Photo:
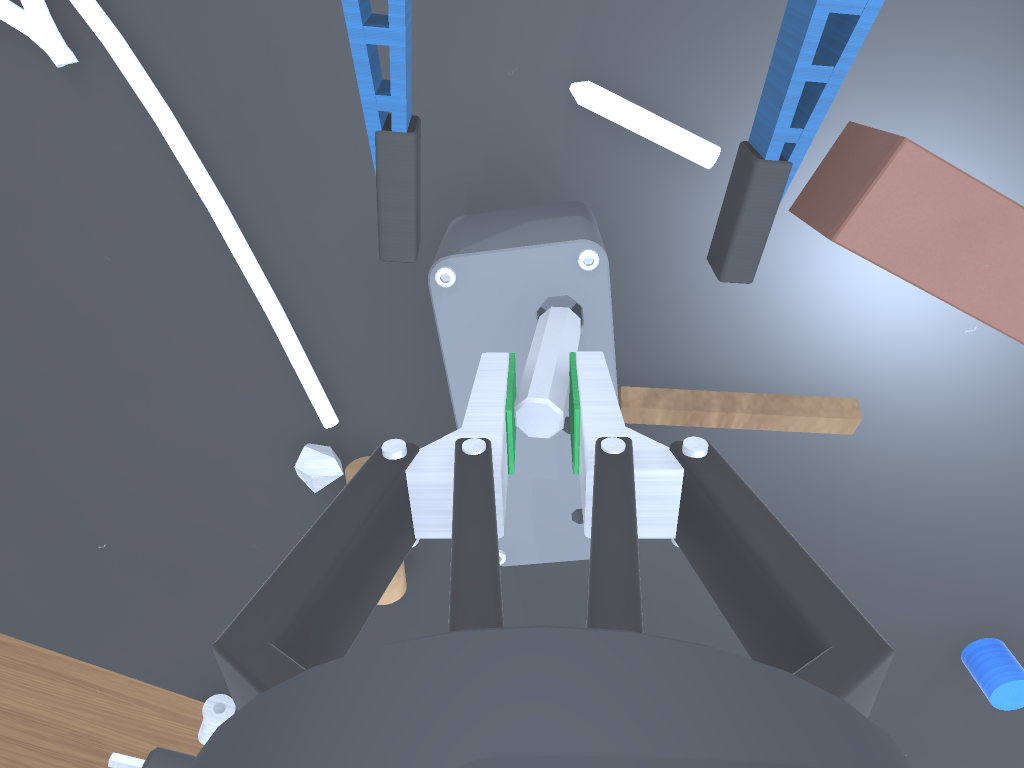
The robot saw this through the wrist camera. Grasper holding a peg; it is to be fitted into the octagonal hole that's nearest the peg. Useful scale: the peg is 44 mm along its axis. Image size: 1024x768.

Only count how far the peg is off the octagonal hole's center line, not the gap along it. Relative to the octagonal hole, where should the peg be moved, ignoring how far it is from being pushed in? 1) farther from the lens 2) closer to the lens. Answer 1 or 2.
2
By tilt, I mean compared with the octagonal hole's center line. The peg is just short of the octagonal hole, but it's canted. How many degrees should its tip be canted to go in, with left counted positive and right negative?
+9.3°
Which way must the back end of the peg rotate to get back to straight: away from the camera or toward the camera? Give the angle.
Toward the camera, 6.9°
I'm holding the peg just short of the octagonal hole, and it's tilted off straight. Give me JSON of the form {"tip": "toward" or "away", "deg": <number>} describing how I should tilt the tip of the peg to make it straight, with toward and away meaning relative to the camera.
{"tip": "away", "deg": 6.9}
